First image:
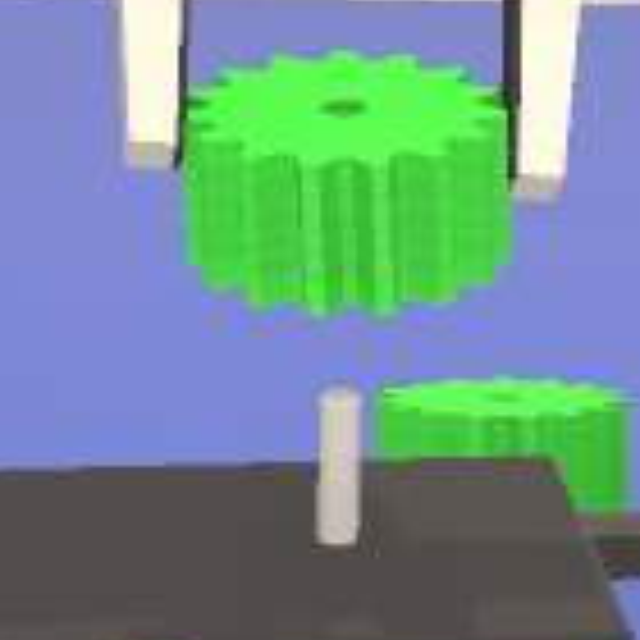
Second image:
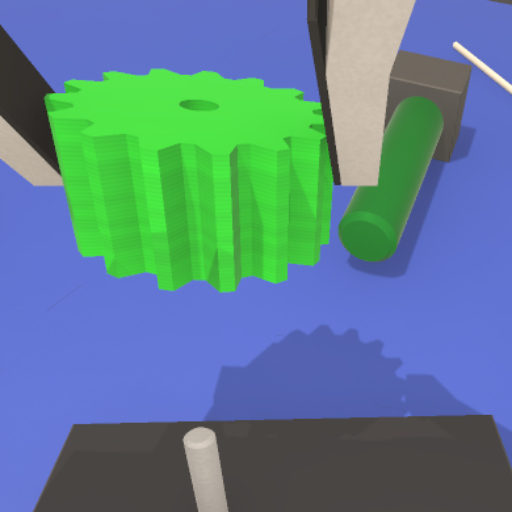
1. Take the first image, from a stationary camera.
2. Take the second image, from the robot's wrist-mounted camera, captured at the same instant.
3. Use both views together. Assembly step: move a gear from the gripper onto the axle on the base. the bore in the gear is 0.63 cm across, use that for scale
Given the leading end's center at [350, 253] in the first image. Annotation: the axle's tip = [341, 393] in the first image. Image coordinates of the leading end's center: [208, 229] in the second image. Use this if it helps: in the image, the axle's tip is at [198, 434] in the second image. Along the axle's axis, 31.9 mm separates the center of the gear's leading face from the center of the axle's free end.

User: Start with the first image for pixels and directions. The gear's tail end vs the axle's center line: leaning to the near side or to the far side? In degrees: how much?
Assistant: far side, 1°

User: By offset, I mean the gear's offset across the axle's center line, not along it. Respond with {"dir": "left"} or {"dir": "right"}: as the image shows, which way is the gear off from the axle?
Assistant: {"dir": "right"}

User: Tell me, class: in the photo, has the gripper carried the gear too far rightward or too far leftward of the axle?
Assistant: It has carried it too far rightward.

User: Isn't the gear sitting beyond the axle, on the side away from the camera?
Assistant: No

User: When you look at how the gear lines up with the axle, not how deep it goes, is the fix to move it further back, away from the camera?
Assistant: Yes
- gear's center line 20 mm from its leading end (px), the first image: [344, 119]
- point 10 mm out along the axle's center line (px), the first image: [343, 332]
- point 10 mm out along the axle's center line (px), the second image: [191, 394]
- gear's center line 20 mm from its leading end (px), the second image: [200, 115]
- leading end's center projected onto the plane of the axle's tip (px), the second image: [227, 367]
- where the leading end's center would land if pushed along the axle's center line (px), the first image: [344, 458]

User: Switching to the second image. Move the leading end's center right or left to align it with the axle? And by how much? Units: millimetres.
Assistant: left, 7.6 mm
